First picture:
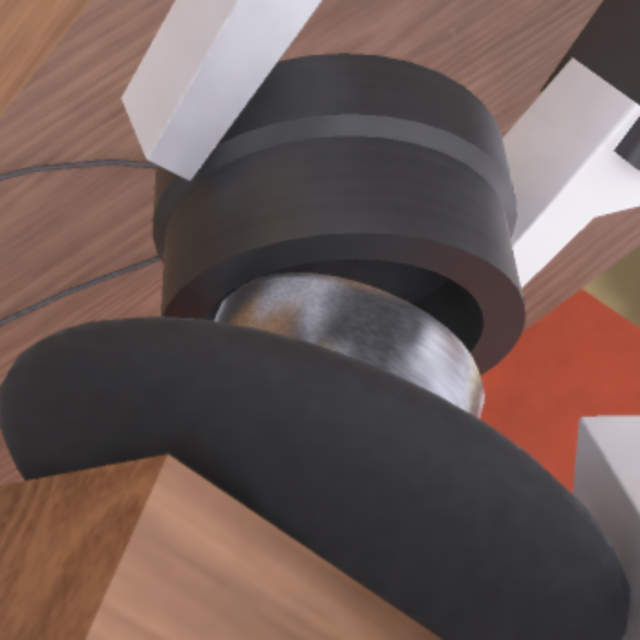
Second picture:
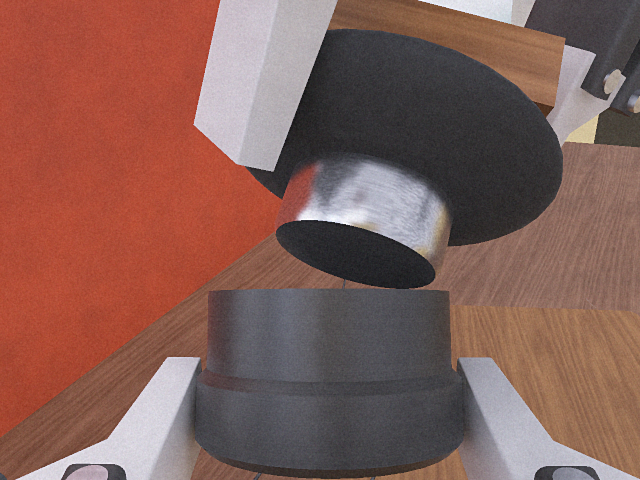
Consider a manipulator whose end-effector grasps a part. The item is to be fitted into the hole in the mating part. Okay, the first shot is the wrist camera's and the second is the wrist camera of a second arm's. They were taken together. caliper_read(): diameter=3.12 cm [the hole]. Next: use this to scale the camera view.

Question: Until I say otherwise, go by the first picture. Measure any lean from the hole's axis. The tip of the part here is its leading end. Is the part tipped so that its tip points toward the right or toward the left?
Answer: Its tip points toward the right.
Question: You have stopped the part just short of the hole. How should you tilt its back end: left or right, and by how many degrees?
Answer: Right, 21°
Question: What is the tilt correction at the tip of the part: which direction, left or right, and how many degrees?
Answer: Left, 21°
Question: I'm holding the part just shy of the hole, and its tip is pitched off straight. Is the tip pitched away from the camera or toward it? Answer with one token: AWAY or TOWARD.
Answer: AWAY
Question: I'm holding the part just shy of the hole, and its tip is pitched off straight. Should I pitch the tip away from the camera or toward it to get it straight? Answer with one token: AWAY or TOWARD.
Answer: TOWARD
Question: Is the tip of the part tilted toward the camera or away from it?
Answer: away
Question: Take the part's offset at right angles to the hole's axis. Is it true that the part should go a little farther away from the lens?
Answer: Yes
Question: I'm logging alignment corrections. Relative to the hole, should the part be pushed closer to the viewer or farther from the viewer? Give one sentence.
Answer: It should be pushed farther from the viewer.
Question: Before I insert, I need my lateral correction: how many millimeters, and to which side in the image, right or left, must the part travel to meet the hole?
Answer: 0.7 mm, left
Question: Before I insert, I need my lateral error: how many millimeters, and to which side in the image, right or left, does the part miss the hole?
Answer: 0.7 mm, right
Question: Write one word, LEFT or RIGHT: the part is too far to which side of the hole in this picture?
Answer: RIGHT
